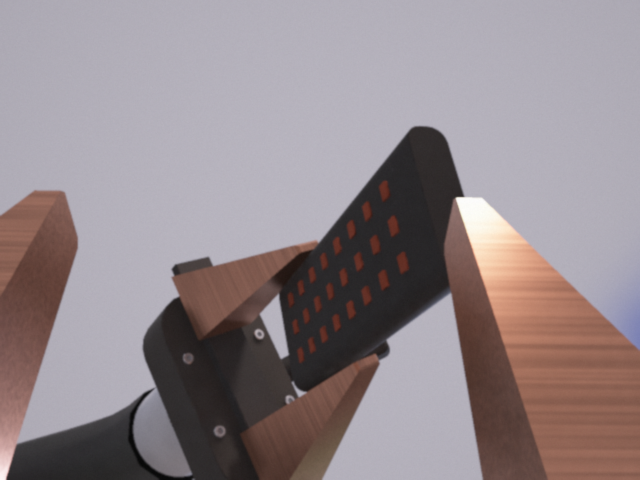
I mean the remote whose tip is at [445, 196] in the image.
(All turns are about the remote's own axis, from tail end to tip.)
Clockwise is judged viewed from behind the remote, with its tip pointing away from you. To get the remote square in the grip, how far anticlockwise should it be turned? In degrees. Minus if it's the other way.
-17
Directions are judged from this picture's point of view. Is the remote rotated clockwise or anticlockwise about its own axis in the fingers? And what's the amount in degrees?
clockwise, 17°
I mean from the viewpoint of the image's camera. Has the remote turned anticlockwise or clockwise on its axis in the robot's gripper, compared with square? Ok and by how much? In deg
clockwise, 17°
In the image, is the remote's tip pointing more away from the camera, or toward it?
toward
